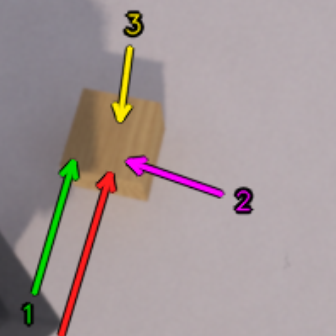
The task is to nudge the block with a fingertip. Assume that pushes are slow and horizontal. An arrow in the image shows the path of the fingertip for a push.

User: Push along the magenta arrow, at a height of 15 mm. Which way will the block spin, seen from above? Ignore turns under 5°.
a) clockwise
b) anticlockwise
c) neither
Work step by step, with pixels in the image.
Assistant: The push goes from (220, 193) to (129, 161).
In the image, it goes mostly left.
The center of mass is at (116, 146). Projected to the push's height, it's at (114, 142).
The push's line passes below the center of mass.
Pushing left, below the center of mass, turns it clockwise.
Answer: a
